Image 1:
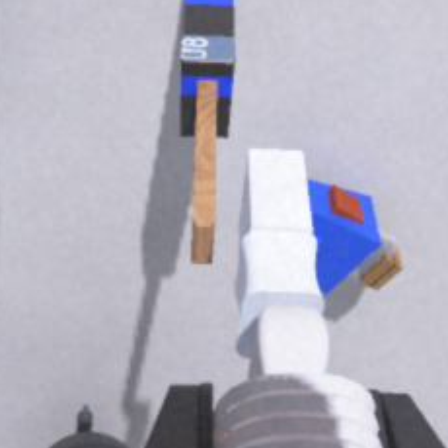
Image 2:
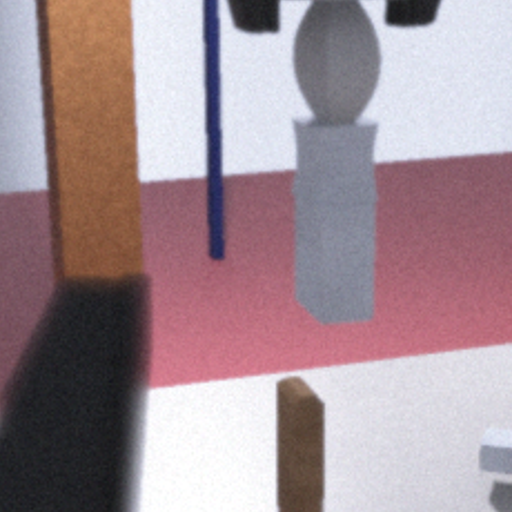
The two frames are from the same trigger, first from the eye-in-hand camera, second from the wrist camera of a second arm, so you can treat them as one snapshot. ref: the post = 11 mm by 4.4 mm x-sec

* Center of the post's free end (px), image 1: (202, 245)
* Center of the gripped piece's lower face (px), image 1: (268, 192)
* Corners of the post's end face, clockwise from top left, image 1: (197, 226), (209, 227), (206, 263), (195, 263)
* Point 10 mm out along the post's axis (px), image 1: (201, 282)
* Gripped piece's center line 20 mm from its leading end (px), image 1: (274, 277)
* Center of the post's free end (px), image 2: (299, 385)
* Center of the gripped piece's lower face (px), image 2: (332, 310)
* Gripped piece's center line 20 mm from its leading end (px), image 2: (333, 185)
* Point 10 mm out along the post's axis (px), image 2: (299, 320)
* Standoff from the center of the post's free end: 6.1 mm
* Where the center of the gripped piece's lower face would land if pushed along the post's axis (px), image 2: (332, 346)
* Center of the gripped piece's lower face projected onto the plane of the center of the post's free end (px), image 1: (267, 169)

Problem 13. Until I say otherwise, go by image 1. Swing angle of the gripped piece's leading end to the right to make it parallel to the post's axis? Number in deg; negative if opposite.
0

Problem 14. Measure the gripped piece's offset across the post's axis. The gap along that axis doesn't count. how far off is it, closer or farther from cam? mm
closer, 15.6 mm

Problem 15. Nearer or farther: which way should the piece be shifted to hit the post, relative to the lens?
Farther

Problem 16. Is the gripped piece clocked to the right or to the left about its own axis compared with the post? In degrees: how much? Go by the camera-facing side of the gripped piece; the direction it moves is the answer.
0°

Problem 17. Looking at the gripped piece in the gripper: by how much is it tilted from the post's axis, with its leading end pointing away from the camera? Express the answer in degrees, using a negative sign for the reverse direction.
0
